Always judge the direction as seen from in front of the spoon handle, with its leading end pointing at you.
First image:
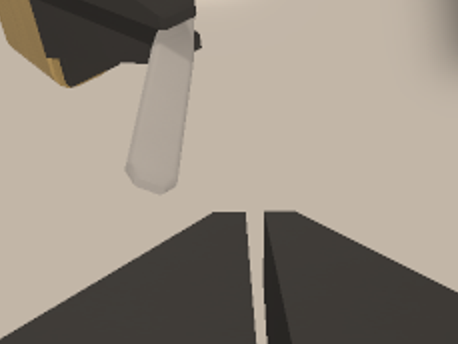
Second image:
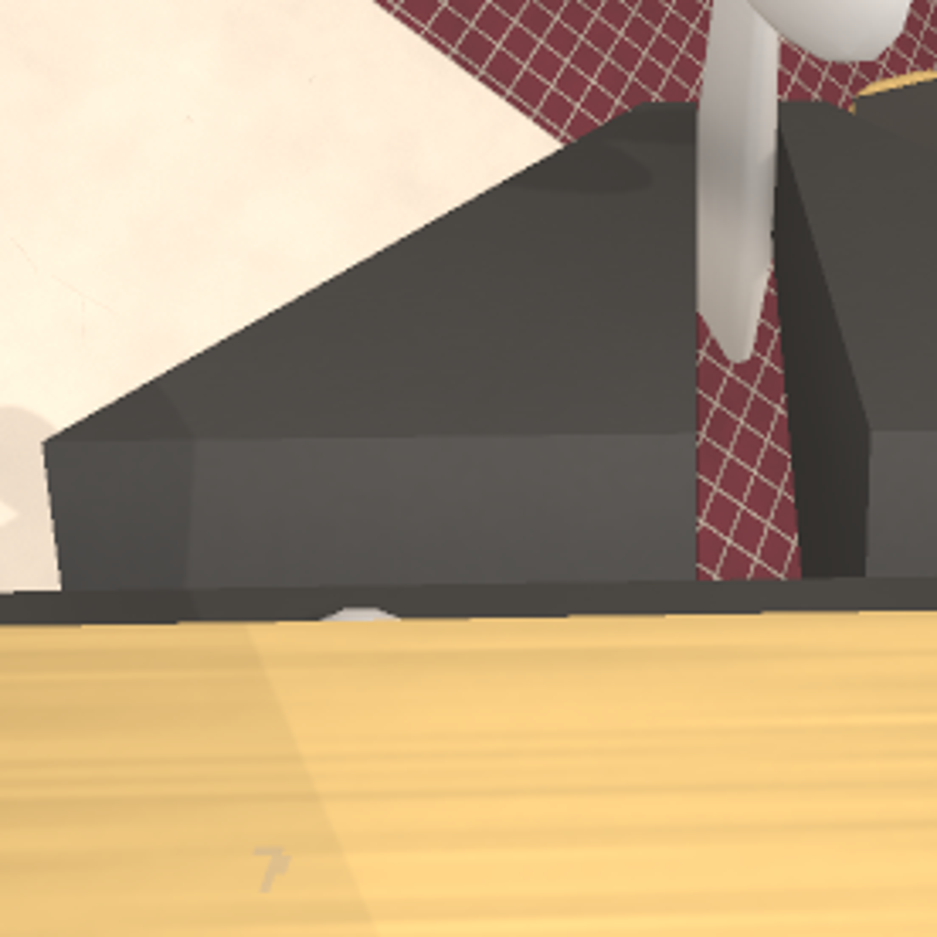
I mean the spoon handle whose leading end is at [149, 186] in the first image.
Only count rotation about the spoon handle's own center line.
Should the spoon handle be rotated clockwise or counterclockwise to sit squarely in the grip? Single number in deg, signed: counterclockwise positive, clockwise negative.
31
